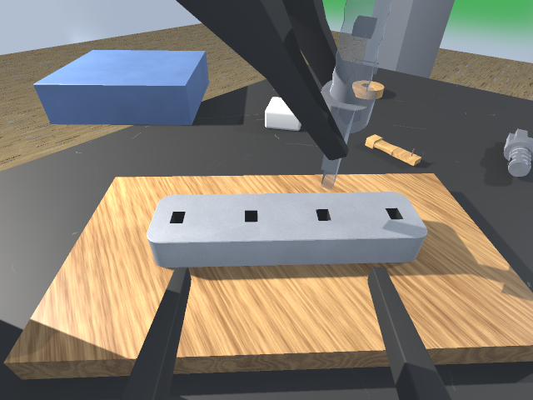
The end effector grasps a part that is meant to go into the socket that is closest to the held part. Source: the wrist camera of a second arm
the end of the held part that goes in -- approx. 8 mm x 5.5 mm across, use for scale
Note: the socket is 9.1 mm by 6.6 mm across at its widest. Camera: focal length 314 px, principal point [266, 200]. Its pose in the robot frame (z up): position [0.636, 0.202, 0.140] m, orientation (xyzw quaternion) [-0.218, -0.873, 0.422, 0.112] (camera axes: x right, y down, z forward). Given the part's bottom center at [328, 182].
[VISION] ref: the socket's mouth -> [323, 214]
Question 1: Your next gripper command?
Tilt the part's tail end 2 degrees to the left and 12 degrees further from the camera, pivoting on its bottom. Turn it 25 degrees anticlockwise, as seen from its tail end. Then push it straight in.

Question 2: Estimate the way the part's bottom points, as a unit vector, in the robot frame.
[-0.11, -0.18, -0.98]

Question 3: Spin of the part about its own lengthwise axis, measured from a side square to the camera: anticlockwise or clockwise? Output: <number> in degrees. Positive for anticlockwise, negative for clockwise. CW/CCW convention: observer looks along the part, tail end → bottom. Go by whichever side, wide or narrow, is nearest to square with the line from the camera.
-6

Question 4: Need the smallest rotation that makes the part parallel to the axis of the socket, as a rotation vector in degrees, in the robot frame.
[10, -6, 0]

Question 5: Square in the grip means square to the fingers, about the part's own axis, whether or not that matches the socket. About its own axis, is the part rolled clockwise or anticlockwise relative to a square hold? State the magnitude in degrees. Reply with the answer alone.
0 degrees

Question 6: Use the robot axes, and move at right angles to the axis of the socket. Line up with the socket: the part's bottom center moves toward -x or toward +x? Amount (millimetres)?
0 mm

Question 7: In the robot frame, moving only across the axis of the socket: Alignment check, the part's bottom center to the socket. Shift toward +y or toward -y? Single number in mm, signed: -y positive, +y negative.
0
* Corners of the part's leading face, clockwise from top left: [325, 175], [336, 178], [331, 190], [320, 186]
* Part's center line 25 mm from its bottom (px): [337, 142]
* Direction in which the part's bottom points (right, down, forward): [0.00, 0.64, 0.77]

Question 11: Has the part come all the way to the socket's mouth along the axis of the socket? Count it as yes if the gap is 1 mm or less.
No
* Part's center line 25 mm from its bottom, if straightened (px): [336, 135]
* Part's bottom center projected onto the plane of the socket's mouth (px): [323, 214]
